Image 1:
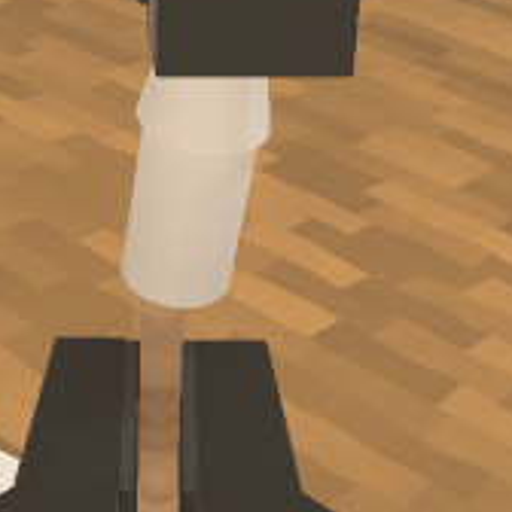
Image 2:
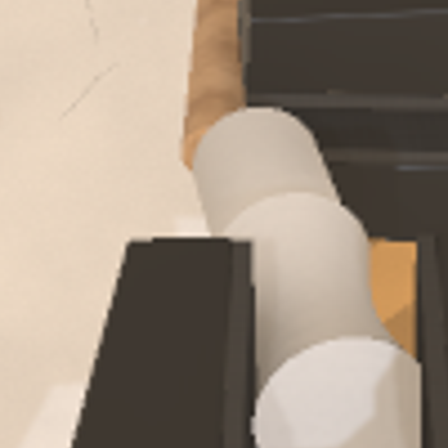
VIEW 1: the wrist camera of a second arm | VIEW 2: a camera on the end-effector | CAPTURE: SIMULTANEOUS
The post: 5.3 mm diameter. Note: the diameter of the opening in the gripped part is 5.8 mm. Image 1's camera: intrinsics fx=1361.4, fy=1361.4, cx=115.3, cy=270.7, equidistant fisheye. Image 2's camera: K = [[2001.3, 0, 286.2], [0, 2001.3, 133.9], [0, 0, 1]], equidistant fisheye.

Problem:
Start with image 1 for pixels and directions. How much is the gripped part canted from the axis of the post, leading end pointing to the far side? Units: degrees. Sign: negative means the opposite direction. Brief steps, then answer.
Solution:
If it were straight, the gripped part would be seen about 63° from end-on
It's seen about 53° from end-on
Its rear end leans 63 - 53 = 10° to the near side, so its leading end points to the far side
Final answer: 10
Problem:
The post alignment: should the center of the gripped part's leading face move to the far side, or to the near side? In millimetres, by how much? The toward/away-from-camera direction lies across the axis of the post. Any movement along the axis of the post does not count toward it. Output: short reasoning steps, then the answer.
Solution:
Image 1: leading end at [174, 276], post at [162, 283]
Image 2: leading end at [255, 163], post at [211, 155]
Let g be the gap along the axis, d the offset away from image 1's camera, and s the offset to the right in image 1
s ≈ 1.3 mm
In image 1 it looks 0.8 mm out along the axis: 0.89 g + 0.47 d = 0.8
In image 2 it looks 3.7 mm across the axis (right is positive): -1.0 d - 0.02 s = 3.7
Solving: g = 2.9 mm, d = -3.7 mm
Final answer: Far side, 3.7 mm
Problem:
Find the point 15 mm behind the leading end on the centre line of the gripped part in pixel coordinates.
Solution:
[198, 148]
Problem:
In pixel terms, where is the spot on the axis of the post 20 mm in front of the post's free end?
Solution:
[165, 99]
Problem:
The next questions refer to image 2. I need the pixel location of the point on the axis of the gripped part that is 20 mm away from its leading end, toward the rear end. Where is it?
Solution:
[295, 276]
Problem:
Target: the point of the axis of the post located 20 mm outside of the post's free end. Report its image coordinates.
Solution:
[201, 292]
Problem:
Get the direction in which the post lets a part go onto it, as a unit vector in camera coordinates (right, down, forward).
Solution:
[0.01, -0.52, 0.85]
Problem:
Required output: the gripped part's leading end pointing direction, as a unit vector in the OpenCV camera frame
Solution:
[-0.16, -0.41, 0.90]
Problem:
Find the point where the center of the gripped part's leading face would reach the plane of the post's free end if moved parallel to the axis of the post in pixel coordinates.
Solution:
[256, 146]
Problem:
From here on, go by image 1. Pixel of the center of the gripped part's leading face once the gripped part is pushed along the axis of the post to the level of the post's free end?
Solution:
[174, 301]
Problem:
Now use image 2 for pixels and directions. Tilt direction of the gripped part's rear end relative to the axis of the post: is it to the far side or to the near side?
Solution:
Near side
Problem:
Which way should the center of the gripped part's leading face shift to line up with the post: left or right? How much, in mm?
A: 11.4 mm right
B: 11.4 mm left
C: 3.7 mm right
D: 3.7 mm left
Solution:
D
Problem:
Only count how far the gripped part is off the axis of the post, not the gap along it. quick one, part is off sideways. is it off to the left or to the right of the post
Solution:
to the right
